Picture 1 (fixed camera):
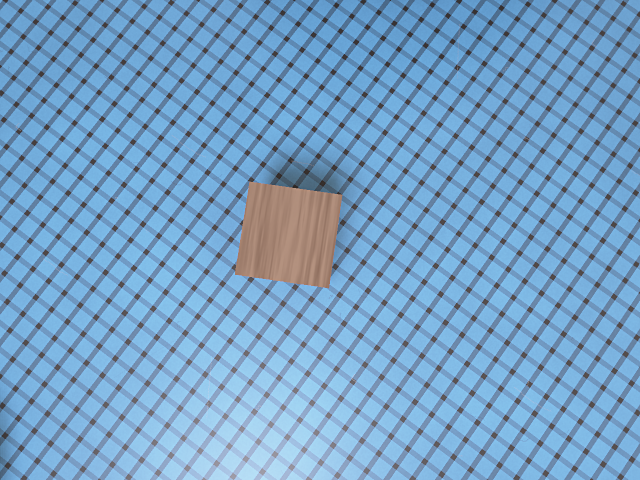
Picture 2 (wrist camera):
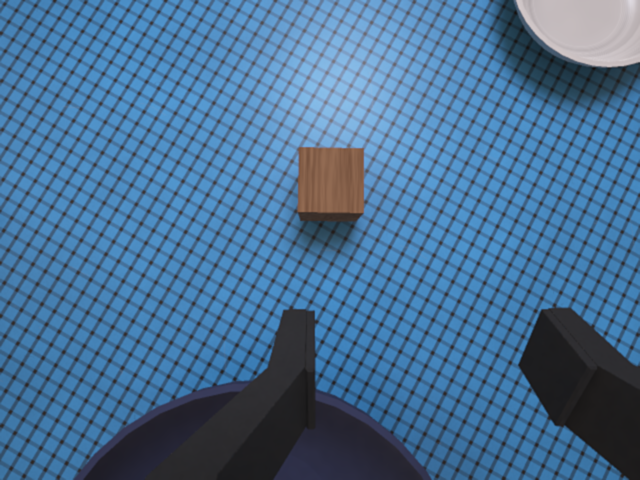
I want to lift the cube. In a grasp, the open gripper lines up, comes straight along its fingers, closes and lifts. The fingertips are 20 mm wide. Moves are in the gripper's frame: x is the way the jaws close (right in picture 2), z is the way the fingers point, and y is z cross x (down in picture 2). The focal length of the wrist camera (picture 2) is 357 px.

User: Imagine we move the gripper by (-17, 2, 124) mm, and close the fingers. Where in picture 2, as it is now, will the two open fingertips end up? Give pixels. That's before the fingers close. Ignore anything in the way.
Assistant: (284, 176) and (383, 176)

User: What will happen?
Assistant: It's held firmly, and lifts cleanly.

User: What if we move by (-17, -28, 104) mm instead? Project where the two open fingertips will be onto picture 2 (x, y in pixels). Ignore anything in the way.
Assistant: (279, 131) and (397, 131)

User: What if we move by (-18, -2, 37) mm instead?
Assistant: (261, 256) and (422, 256)
